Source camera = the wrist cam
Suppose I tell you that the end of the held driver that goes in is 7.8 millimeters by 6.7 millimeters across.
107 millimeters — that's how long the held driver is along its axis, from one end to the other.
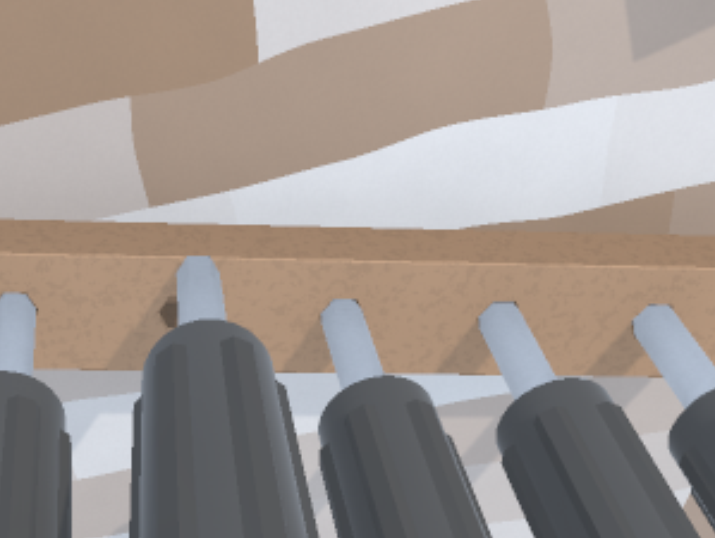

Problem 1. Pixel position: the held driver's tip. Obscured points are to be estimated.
(197, 272)
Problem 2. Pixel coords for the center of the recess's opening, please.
(180, 313)
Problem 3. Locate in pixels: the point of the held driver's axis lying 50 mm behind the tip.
(210, 411)
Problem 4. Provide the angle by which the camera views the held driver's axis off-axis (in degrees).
22.1°
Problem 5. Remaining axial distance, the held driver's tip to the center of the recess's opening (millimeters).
1.8 mm
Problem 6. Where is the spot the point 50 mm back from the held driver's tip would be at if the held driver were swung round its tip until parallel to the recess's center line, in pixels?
(226, 456)
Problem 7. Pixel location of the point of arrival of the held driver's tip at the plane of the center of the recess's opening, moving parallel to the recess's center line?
(197, 267)
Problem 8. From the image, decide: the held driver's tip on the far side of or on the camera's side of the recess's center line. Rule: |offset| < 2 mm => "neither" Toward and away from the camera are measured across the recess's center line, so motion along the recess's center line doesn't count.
Camera's side
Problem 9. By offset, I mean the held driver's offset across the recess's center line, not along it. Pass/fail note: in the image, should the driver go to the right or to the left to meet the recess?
To the left
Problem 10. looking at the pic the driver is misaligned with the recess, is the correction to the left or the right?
to the left
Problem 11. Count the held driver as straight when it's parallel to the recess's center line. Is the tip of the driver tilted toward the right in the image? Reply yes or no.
yes
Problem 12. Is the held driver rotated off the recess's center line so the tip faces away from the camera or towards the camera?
Away
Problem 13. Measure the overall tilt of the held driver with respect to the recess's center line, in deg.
9.4°
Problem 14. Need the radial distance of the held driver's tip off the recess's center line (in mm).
10.1 mm
